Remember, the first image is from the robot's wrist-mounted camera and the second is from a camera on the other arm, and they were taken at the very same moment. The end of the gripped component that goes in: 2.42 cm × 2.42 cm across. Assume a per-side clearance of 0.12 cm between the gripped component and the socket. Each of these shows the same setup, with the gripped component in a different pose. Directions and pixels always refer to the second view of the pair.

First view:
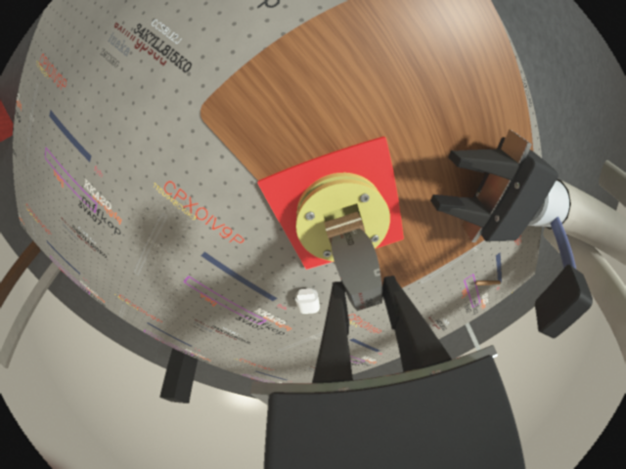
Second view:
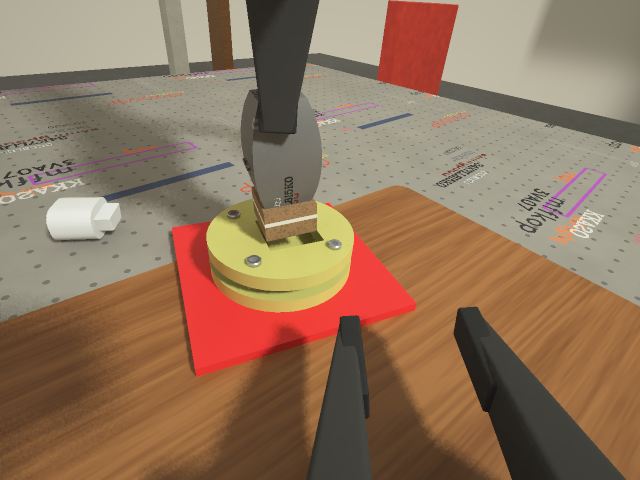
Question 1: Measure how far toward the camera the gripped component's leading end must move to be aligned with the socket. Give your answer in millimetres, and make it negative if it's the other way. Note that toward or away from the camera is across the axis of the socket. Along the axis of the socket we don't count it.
0.5
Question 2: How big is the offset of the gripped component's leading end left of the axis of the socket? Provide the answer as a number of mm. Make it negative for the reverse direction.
1.9
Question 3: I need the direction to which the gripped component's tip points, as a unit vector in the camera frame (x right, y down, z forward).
[-0.02, 0.78, 0.62]

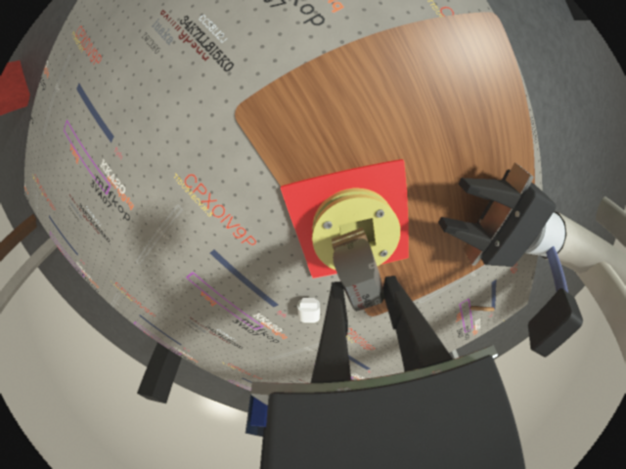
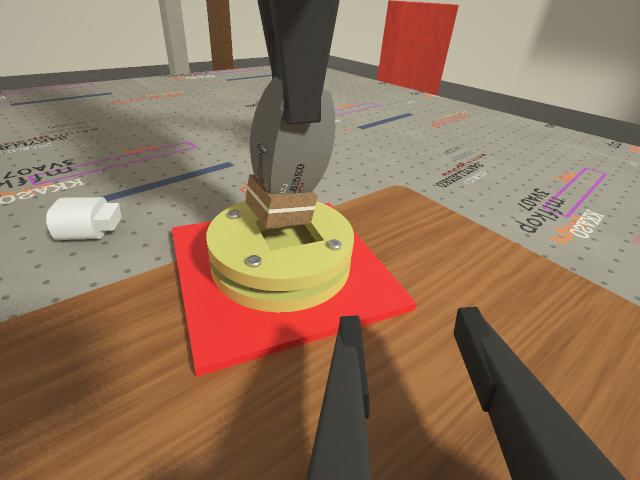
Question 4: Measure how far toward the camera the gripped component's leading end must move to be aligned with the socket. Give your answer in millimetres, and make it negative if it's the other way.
5.1
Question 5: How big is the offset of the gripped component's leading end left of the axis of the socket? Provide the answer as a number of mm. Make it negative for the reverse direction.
5.4
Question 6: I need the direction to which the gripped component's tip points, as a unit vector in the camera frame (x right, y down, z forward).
[-0.23, 0.84, 0.50]

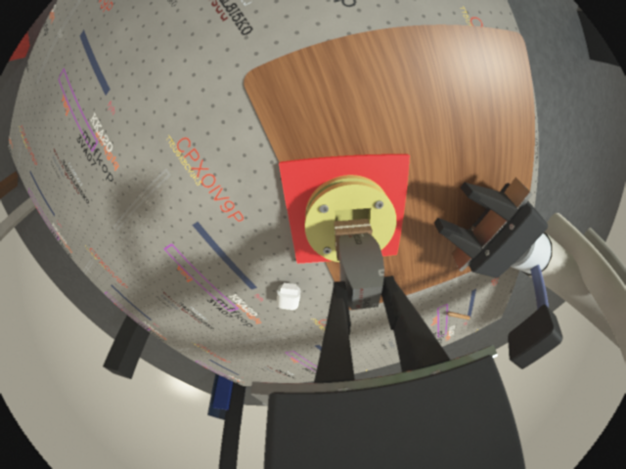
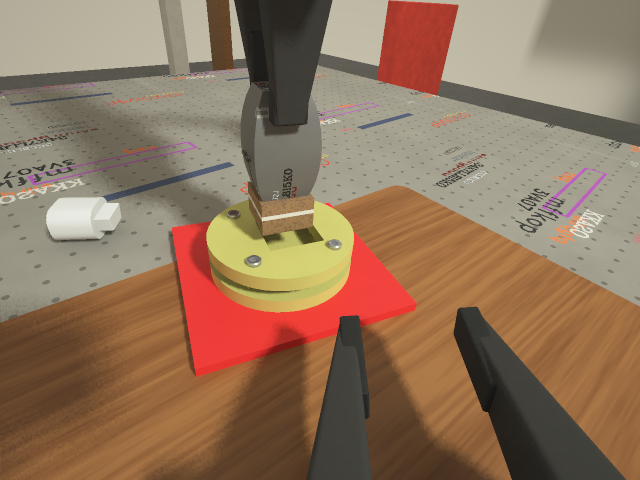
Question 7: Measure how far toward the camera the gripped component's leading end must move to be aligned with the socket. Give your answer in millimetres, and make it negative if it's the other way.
1.3
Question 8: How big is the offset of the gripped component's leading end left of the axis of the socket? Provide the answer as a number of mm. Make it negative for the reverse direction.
4.1
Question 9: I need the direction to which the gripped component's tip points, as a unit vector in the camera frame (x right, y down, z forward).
[-0.06, 0.82, 0.57]

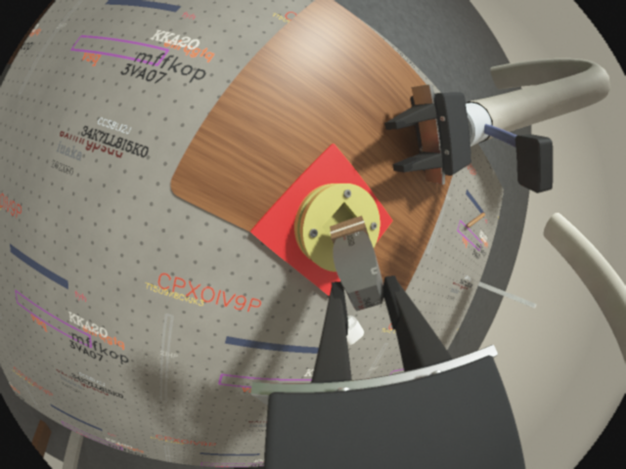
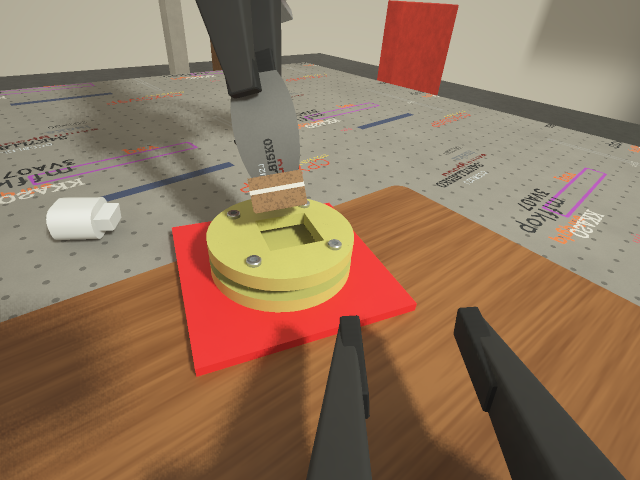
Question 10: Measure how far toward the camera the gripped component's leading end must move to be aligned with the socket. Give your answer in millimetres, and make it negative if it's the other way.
2.4
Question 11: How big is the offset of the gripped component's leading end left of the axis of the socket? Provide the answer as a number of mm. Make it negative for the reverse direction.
3.1
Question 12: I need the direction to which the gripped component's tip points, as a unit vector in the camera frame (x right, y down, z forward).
[0.18, 0.98, 0.09]

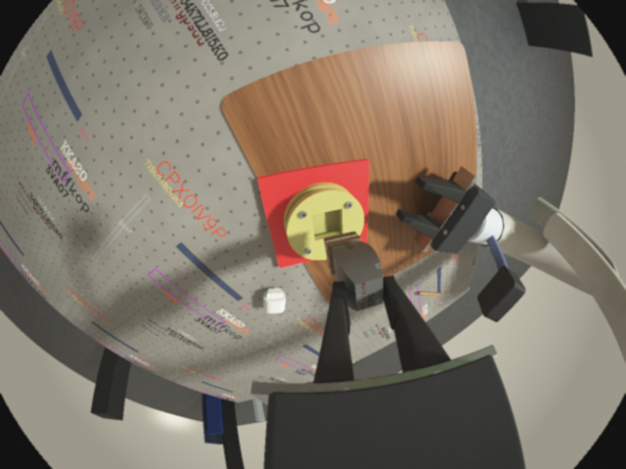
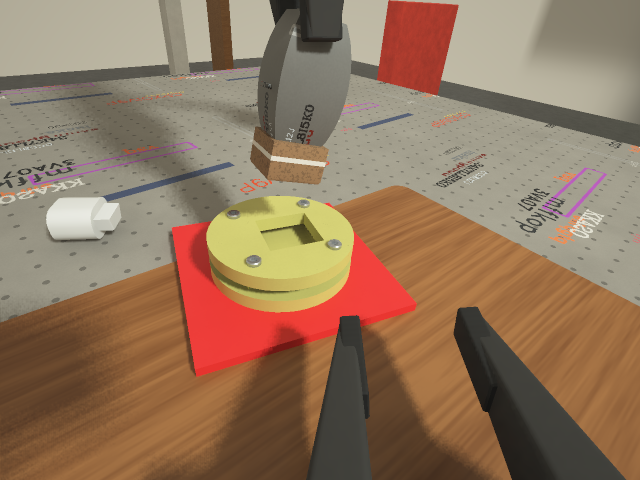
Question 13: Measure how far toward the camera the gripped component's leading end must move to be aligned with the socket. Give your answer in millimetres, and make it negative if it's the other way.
-0.9
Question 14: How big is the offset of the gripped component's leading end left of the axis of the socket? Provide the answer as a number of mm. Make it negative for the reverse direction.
2.4
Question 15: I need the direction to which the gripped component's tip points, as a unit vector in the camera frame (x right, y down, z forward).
[-0.24, 0.88, 0.41]
